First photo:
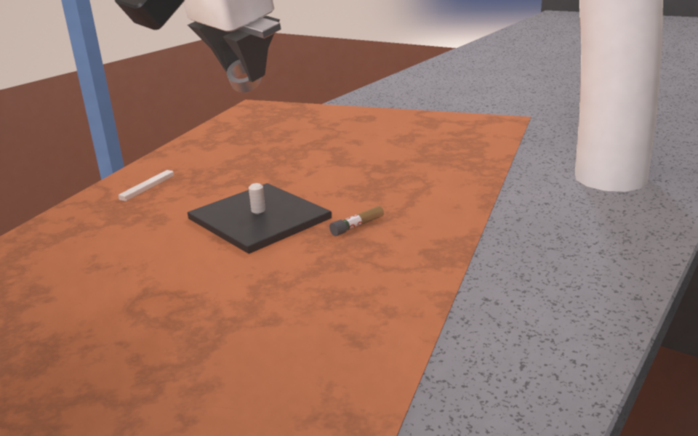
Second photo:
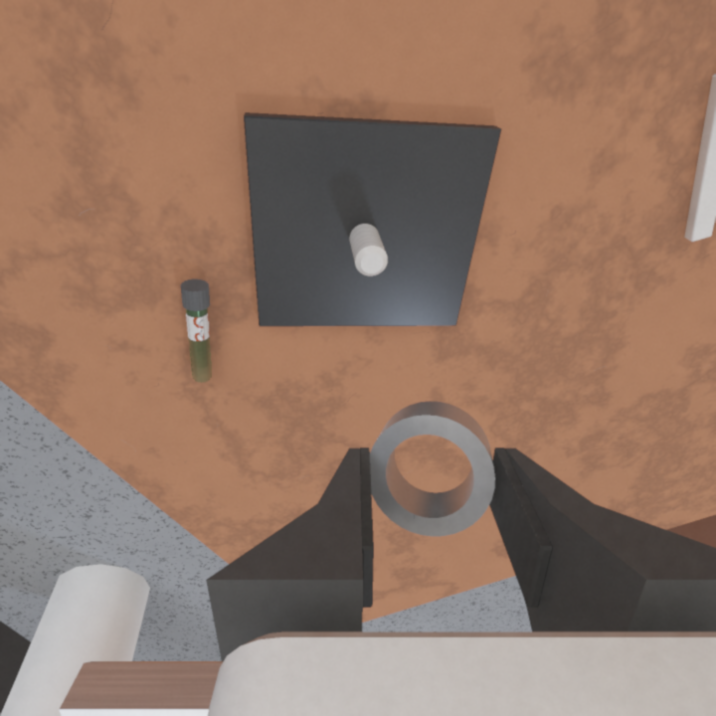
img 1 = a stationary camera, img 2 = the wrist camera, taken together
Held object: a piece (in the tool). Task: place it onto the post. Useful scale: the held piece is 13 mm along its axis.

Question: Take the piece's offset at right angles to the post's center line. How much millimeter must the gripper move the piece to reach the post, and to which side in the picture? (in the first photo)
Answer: 2.4 mm to the left

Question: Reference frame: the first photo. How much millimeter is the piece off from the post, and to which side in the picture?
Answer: 2.4 mm to the right

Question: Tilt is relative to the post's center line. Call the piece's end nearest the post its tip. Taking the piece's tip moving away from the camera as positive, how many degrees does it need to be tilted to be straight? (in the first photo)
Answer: -33°

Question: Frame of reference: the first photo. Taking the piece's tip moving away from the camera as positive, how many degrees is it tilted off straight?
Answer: 33°

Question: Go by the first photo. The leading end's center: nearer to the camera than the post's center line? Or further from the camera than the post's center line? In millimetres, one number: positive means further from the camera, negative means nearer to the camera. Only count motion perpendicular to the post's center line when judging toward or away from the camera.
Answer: +3.7

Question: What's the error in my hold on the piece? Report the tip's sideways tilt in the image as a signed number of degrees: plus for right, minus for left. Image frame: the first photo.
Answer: 11°

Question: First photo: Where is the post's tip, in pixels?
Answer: (255, 185)

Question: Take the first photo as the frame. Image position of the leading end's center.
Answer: (246, 80)

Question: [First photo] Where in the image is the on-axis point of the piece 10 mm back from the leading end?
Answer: (243, 72)

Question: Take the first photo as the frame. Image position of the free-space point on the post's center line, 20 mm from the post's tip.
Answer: (253, 164)

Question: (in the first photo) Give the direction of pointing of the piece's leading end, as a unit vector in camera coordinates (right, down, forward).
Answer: [0.14, 0.50, 0.85]

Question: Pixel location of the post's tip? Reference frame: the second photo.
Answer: (372, 263)

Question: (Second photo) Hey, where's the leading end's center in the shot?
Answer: (433, 455)

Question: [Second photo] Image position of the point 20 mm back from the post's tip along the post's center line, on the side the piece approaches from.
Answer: (379, 287)

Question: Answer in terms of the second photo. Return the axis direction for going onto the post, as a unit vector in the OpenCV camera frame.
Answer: [-0.11, -0.60, 0.79]

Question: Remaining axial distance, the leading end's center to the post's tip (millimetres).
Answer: 95.2 mm

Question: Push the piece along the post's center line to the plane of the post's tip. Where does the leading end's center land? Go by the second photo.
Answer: (375, 272)

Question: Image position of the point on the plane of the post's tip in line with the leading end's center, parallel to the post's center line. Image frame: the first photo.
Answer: (257, 183)

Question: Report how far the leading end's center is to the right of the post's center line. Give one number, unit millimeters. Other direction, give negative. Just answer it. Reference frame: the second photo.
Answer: +0.3
